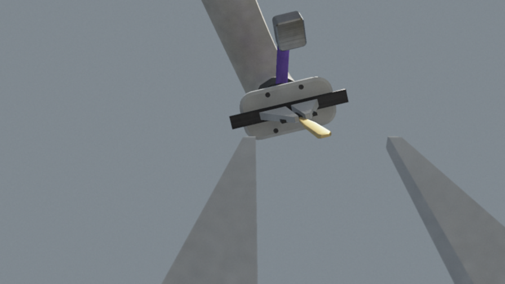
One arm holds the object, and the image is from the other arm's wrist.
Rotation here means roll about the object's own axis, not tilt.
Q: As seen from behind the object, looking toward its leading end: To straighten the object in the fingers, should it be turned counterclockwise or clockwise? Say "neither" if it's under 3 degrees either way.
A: neither

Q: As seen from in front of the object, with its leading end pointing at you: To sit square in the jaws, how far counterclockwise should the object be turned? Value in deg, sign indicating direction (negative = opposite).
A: 0
